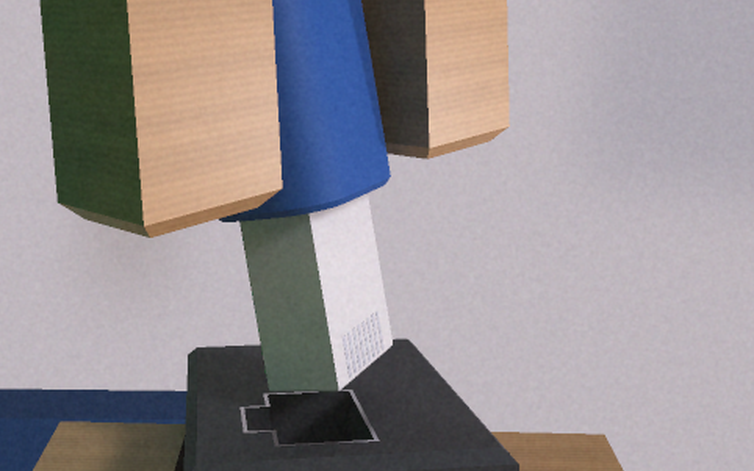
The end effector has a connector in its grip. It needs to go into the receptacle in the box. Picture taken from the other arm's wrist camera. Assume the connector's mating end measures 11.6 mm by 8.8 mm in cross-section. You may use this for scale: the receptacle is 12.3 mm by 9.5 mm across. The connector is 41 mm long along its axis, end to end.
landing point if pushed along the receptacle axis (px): (334, 397)
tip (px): (334, 368)
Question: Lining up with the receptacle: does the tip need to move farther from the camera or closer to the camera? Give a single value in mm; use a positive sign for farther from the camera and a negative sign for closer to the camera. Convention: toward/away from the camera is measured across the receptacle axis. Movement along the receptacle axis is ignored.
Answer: -4.9
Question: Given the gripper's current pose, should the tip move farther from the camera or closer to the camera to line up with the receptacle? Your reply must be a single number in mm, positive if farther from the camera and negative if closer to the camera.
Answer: -4.9
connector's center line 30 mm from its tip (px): (276, 31)
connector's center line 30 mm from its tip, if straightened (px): (330, 26)
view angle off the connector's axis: 73°
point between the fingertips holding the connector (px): (314, 175)
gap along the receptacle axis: 2.5 mm
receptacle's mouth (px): (316, 416)
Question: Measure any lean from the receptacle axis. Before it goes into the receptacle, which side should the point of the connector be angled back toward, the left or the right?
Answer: It should be angled back toward the left.
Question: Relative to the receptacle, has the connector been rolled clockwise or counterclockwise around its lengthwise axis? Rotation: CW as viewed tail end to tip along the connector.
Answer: clockwise
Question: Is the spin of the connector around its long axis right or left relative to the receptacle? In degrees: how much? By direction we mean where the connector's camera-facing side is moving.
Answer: left, 34°
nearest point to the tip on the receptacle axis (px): (316, 386)
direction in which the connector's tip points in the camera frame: [0.17, 0.99, 0.02]
